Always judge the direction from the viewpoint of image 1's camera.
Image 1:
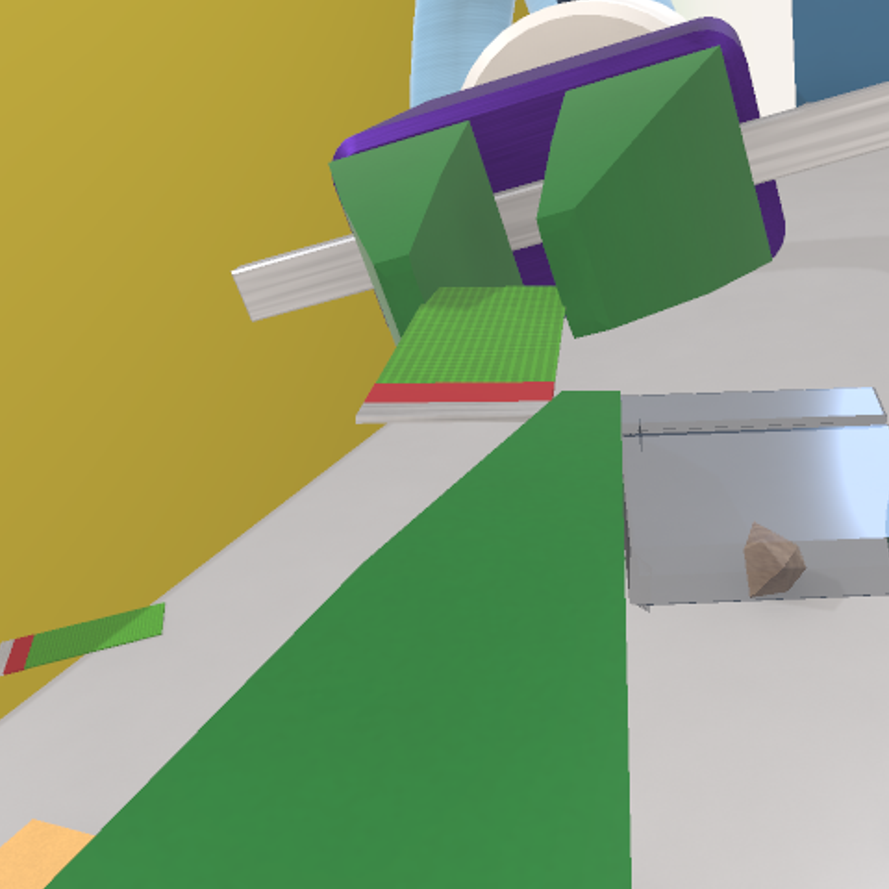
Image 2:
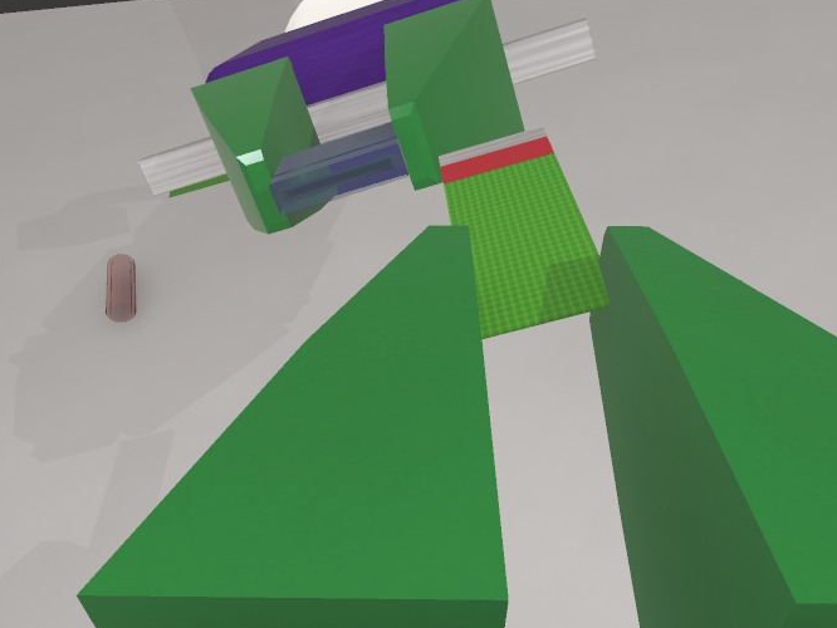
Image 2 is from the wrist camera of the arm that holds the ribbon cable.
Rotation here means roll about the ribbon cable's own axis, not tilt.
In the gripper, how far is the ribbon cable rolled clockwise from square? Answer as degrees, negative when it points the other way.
+16
